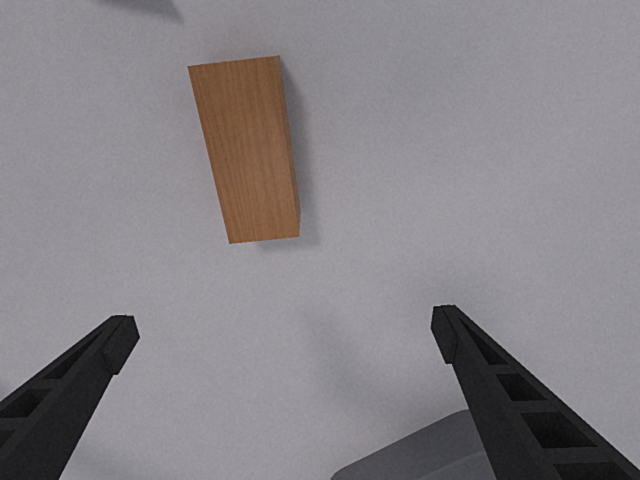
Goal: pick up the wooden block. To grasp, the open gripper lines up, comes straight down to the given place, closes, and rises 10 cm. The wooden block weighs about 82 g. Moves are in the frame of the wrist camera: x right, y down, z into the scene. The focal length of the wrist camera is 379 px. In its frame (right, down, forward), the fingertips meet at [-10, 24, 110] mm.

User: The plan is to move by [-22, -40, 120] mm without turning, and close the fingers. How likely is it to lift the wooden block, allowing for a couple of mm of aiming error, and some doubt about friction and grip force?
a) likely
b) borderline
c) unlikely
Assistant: a
